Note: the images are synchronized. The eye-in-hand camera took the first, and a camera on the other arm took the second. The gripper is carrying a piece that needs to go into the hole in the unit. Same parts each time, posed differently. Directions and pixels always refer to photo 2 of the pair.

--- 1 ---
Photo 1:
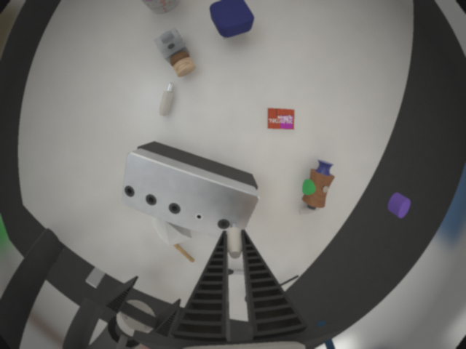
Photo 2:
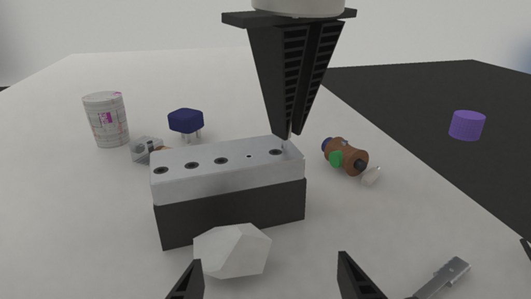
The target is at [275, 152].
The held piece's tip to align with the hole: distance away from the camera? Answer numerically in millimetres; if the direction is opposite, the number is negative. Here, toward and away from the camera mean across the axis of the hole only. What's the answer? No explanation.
-5.1

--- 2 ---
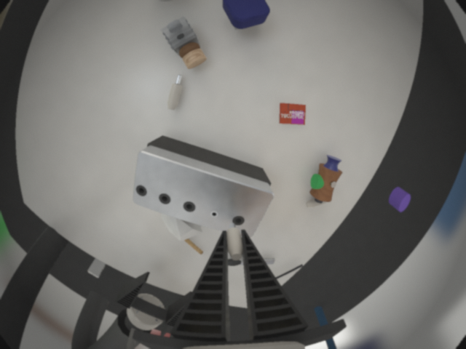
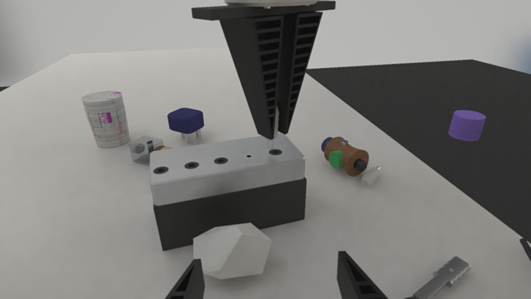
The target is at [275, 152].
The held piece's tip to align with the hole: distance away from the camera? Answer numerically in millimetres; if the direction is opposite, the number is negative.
4.0

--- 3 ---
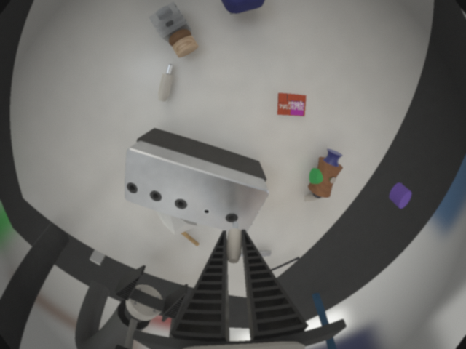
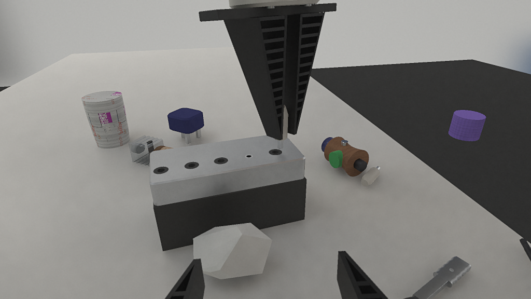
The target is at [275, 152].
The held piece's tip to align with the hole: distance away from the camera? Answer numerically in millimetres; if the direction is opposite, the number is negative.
-0.3

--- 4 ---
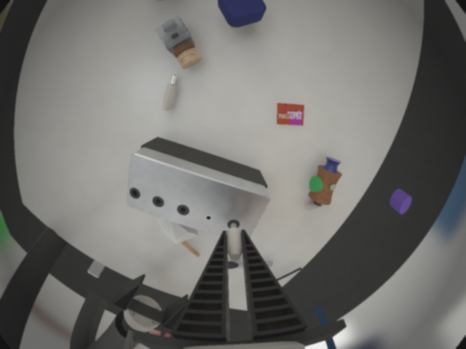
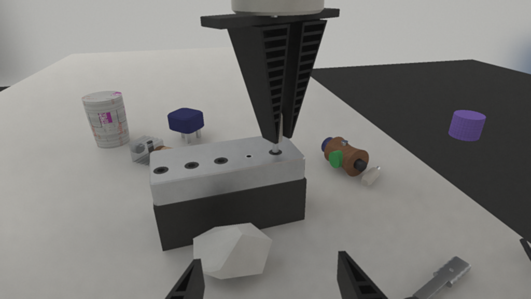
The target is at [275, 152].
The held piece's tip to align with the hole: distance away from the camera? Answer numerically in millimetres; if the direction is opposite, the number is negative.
0.0

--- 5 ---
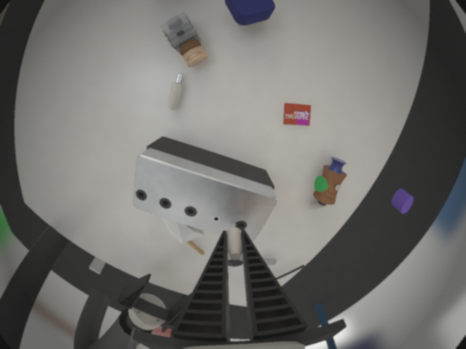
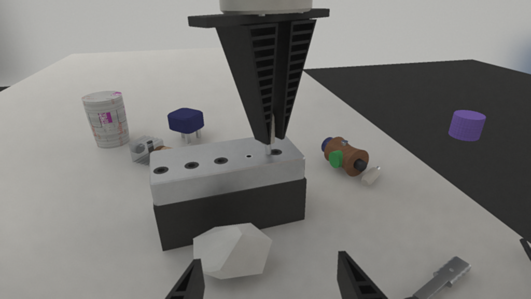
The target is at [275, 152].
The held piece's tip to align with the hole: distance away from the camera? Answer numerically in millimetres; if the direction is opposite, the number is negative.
3.6
